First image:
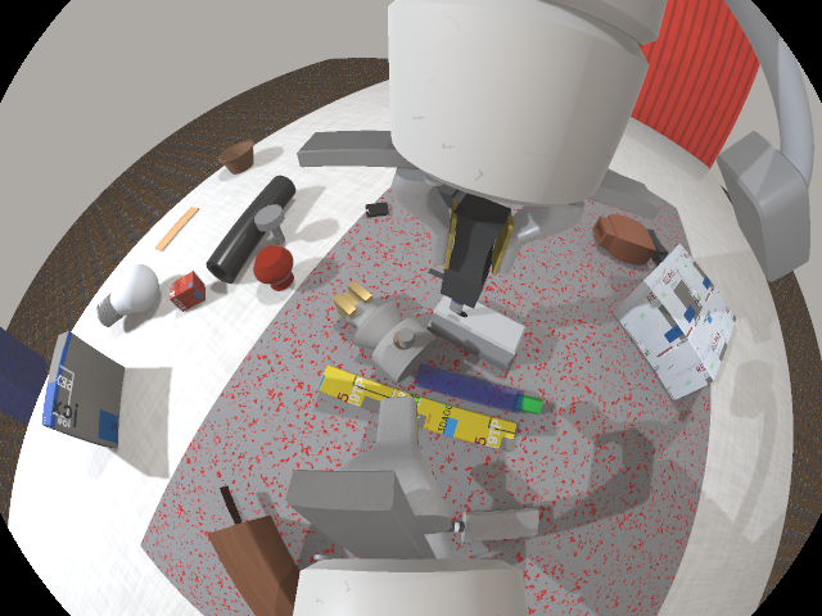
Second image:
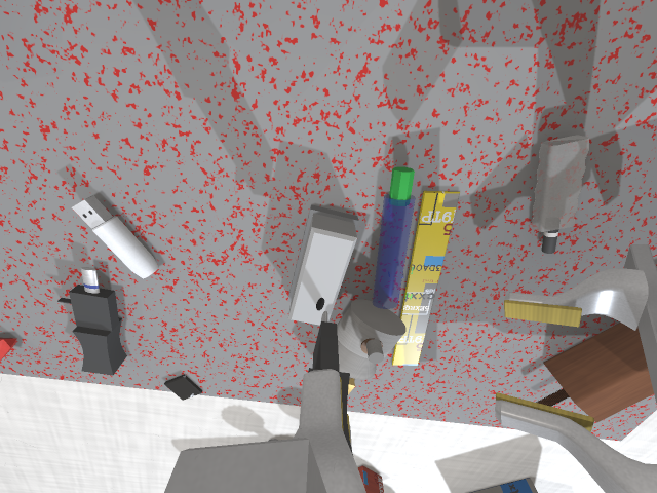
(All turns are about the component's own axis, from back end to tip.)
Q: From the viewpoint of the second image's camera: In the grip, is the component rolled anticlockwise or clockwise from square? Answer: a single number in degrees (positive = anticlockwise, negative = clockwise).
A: -20.8

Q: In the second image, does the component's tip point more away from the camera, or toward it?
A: away
